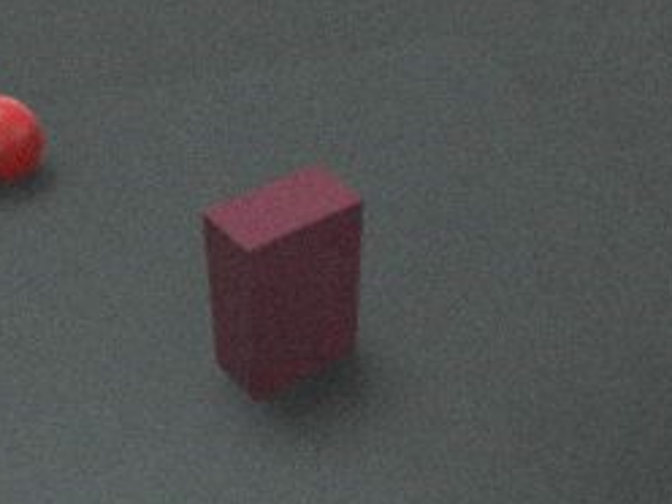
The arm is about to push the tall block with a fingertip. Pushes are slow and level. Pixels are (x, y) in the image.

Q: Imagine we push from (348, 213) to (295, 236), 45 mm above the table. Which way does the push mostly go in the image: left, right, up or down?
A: left

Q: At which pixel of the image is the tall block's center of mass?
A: (285, 286)

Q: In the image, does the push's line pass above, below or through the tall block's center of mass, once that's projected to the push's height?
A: Above it

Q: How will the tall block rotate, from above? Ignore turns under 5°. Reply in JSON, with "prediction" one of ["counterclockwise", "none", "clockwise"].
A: {"prediction": "counterclockwise"}
